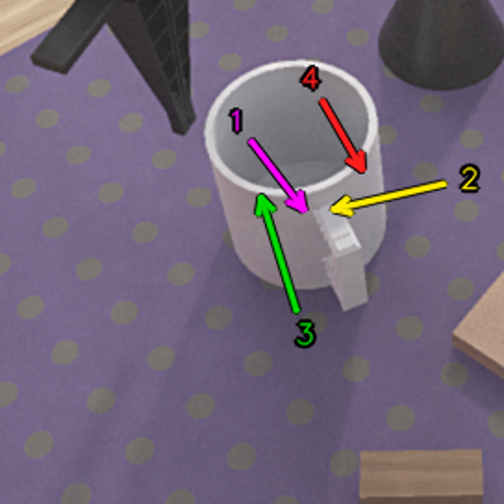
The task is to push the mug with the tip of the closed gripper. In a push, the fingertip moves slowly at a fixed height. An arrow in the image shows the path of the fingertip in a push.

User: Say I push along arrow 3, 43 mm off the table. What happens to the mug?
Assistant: It slides, and turns clockwise by about 30° (seen from above).

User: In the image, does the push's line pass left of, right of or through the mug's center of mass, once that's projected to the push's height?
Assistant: Left of it

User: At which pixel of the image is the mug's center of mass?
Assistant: (306, 192)

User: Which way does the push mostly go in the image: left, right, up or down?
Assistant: up

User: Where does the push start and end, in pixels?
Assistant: From (296, 310) to (261, 197)
